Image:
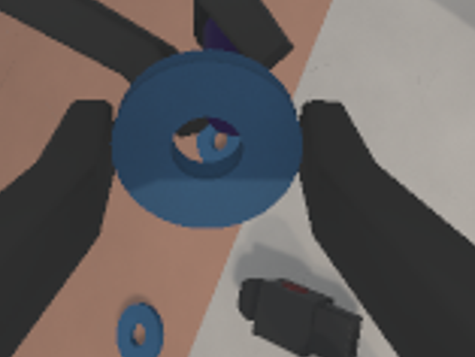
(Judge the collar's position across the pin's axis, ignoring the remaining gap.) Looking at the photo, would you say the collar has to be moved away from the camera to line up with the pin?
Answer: No
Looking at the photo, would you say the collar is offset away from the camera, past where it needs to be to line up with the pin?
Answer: Yes
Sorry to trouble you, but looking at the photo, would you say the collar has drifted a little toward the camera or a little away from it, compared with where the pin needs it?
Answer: away
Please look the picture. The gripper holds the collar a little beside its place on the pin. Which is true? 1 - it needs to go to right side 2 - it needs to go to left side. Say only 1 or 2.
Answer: 1
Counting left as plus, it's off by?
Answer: 5.6 mm
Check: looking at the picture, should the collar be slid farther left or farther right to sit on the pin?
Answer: Farther right
